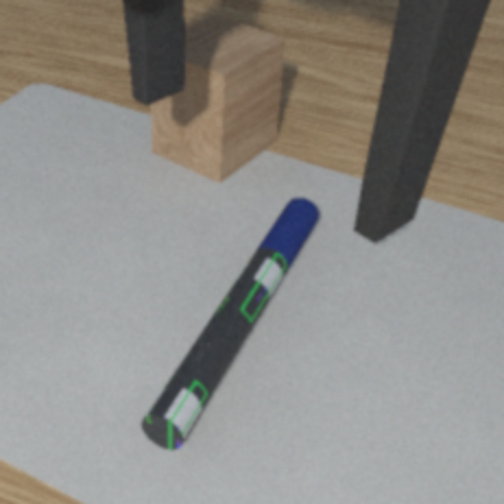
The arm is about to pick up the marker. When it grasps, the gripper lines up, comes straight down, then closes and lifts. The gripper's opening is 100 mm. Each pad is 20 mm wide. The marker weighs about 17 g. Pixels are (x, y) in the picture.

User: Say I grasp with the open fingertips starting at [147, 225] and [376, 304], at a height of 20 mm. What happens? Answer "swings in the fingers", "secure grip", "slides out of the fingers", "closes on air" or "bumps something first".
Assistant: closes on air
